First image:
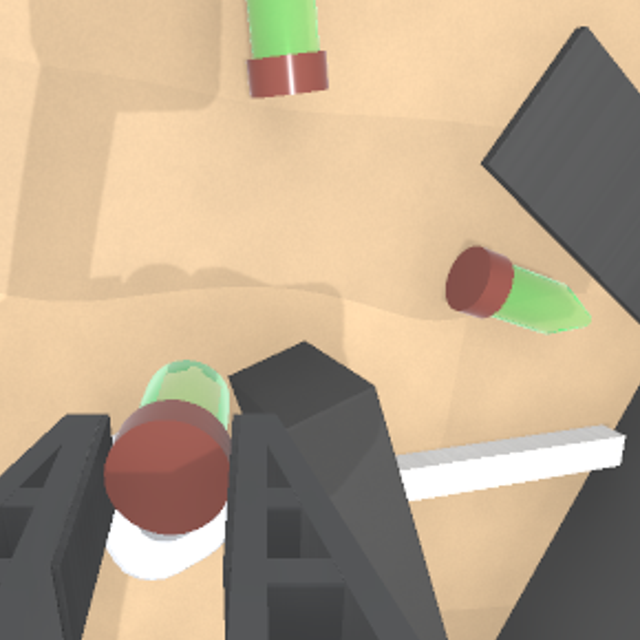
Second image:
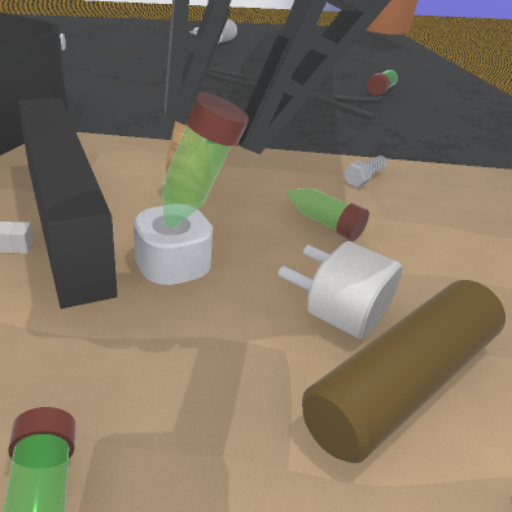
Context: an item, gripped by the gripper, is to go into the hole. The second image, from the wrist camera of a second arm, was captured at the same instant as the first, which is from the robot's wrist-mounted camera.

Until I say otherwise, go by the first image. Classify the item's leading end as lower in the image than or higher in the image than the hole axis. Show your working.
Tip at [194, 375], hole at [169, 510]
Gap along the axis ≈ 25.3 mm
Pushed straight in, it lands at [160, 339]
Its miss has a component of 171.1 px toward the top of the picture
Scale that way ≈ 4.39 px/mm
Offset = 171.1 / 4.39 = 39.0 mm
Answer: Higher
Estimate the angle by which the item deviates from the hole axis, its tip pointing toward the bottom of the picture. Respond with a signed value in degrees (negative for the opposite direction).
-1
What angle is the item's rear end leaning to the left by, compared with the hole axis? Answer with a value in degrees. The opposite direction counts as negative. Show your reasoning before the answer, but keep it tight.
Tip at [194, 375]
30 mm back along its center line: [176, 444]
If it were straight, that would be at [250, 436]
The difference has a component of 70.9 px to the left
At about 6.83 px/mm, that's 70.9 / 6.83 = 10.4 mm
Its rear end leans asin(10.4 / 30) = 20° that way, so its tip points to the right
Answer: +20
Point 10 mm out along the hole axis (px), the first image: [181, 531]
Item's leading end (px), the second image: [169, 224]
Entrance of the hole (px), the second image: [171, 224]
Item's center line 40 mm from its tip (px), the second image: [220, 110]
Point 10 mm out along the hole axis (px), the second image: [171, 203]
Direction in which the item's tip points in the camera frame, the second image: [-0.41, 0.77, 0.49]
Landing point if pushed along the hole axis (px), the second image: [169, 287]
